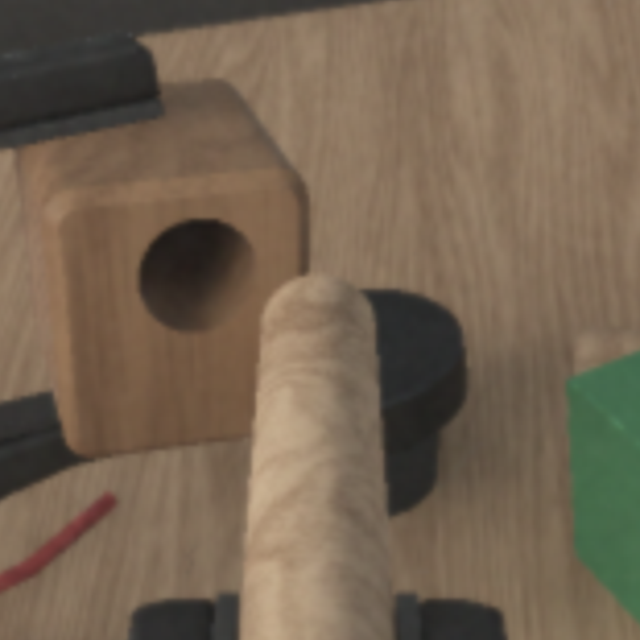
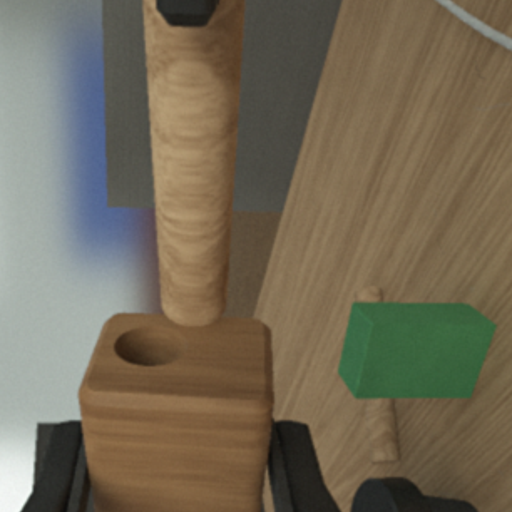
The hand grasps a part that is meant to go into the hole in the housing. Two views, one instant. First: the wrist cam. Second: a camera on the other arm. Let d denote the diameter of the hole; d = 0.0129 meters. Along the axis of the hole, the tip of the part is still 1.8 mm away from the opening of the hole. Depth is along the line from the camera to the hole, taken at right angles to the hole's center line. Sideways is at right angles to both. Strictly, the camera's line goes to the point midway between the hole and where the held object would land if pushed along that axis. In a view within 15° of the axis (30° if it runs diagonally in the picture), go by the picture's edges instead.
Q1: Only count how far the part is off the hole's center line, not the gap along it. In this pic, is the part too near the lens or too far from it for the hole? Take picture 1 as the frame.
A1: Too far
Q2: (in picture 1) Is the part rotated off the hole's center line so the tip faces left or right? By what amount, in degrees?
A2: Right, 14 degrees
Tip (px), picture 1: [318, 326]
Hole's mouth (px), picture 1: [198, 276]
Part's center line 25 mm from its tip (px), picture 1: [317, 446]
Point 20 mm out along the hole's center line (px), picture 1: [240, 362]
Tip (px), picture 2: [194, 302]
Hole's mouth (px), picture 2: [150, 345]
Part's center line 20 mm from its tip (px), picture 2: [194, 210]
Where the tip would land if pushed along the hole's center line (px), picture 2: [193, 311]
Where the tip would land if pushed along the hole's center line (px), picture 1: [314, 319]
